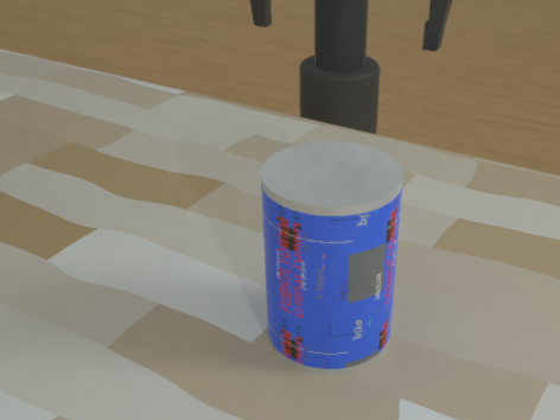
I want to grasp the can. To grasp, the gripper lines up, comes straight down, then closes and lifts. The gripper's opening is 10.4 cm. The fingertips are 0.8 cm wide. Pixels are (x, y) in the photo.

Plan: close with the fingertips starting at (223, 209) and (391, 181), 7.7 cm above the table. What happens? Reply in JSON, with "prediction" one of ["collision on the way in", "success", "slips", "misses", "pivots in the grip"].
{"prediction": "slips"}
